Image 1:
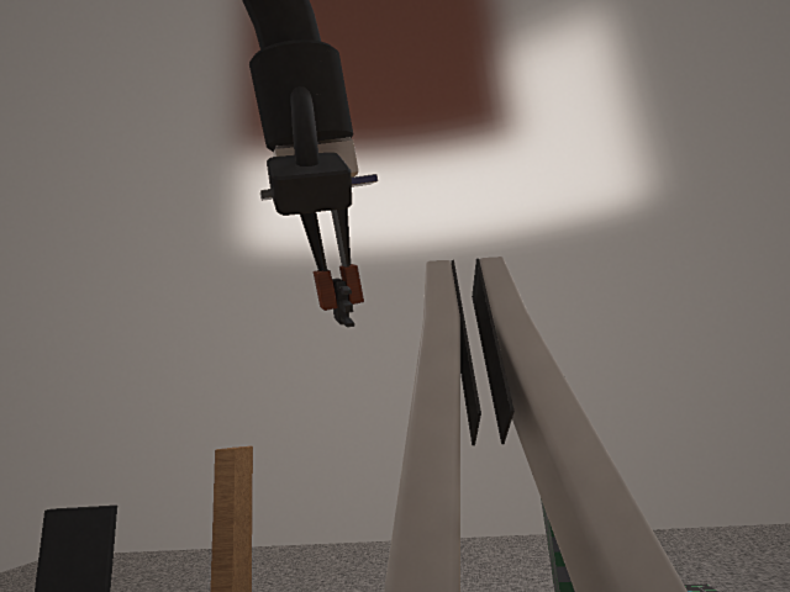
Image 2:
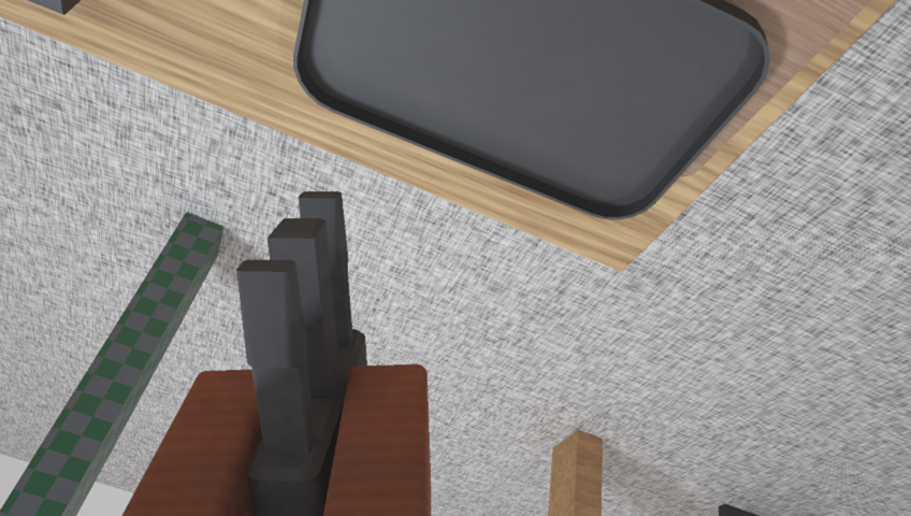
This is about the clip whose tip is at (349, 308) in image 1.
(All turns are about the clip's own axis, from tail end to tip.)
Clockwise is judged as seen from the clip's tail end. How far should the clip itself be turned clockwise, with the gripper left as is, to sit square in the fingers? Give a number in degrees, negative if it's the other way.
5

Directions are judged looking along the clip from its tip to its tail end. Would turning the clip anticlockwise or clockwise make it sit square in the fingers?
Anticlockwise
